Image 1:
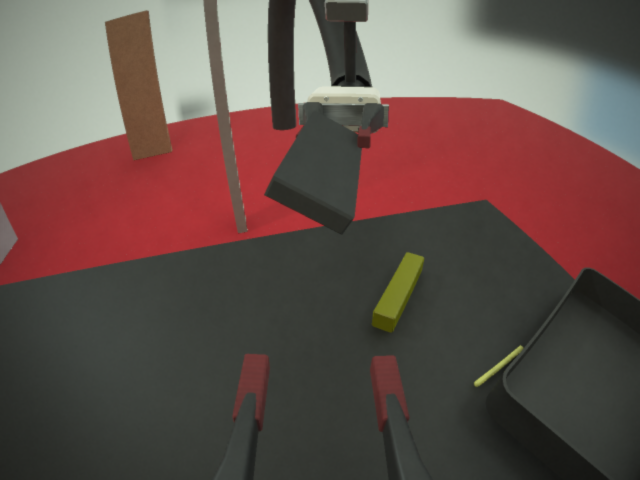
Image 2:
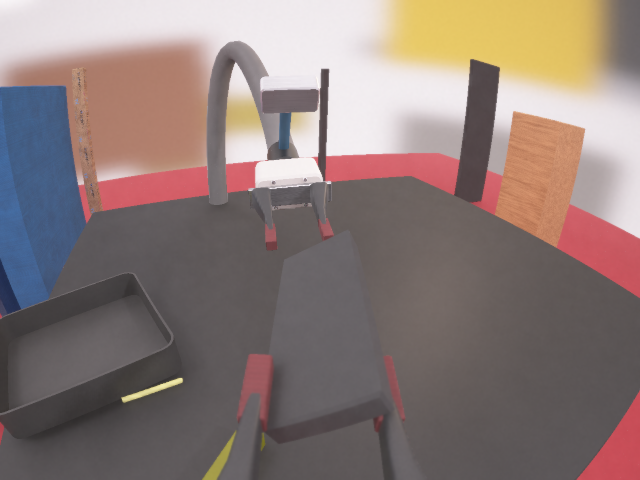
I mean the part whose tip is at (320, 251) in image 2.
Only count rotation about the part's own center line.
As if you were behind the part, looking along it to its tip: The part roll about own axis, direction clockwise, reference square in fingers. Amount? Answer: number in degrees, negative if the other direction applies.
-29
